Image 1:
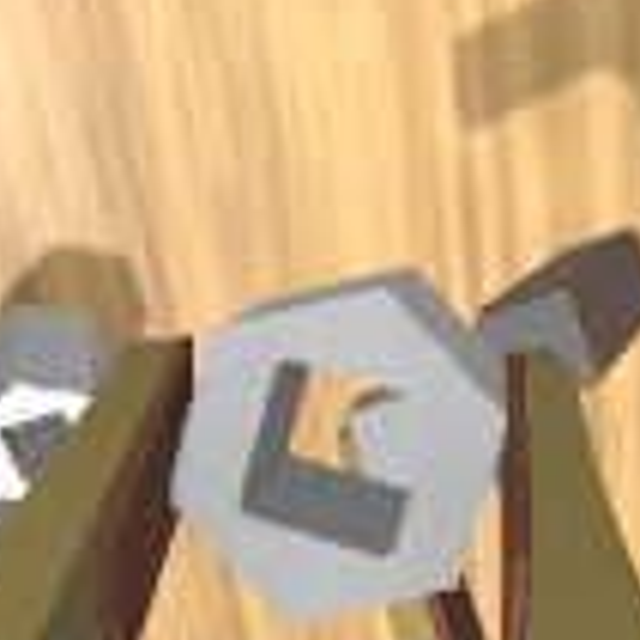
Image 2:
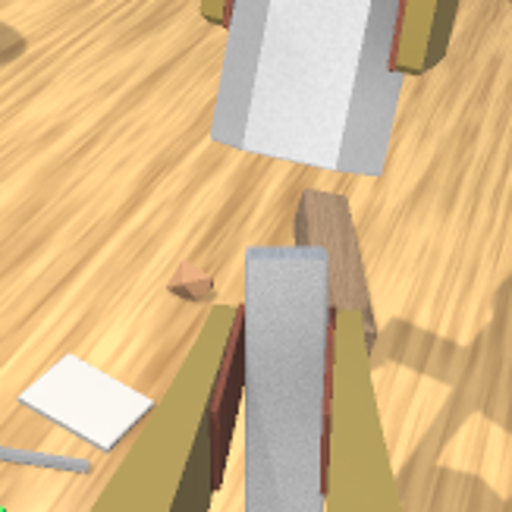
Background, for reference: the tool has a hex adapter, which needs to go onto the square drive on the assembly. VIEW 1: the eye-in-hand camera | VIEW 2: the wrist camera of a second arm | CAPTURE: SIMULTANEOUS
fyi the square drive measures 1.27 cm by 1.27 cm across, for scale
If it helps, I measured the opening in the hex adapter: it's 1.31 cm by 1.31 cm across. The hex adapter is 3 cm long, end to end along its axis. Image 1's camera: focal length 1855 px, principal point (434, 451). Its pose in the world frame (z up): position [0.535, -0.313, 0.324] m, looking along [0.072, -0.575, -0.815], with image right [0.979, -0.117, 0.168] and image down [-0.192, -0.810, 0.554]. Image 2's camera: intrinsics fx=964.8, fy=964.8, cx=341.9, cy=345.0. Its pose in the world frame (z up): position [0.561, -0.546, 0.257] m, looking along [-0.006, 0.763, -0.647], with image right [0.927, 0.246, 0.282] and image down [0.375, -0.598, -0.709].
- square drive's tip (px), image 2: (286, 252)
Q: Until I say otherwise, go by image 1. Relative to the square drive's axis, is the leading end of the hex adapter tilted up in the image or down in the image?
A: down
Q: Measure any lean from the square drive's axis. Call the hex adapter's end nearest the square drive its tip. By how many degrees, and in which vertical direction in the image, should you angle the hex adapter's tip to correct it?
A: 4° up
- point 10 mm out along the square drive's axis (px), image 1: (396, 477)
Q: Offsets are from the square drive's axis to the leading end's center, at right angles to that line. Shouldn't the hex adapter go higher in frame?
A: No
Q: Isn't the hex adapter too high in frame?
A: Yes
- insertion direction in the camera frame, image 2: [-0.02, 0.97, 0.25]
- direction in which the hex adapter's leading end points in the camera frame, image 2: [-0.21, 0.95, 0.23]
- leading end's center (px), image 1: (371, 407)
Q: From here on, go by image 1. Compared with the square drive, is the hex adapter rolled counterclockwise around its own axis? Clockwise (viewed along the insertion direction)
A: no
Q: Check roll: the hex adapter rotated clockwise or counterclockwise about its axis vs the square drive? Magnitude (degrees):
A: clockwise, 36°
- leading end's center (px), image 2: (295, 158)
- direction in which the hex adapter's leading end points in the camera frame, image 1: [0.06, -0.16, 0.99]
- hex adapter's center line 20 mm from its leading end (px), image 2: (321, 30)
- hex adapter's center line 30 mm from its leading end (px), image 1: (335, 458)
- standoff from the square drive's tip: 14.1 mm
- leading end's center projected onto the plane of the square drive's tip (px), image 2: (294, 245)
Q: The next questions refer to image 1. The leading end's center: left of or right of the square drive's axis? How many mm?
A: left, 1.4 mm
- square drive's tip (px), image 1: (421, 455)
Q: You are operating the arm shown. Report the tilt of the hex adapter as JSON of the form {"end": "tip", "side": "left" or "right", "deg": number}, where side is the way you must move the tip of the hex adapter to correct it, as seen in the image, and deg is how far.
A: {"end": "tip", "side": "right", "deg": 10}
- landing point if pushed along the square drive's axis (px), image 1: (407, 380)
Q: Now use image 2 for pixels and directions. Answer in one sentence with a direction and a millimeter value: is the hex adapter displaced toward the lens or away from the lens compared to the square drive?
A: It is displaced 7.8 mm away from the lens.
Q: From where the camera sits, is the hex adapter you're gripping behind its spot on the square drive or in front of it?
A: Behind
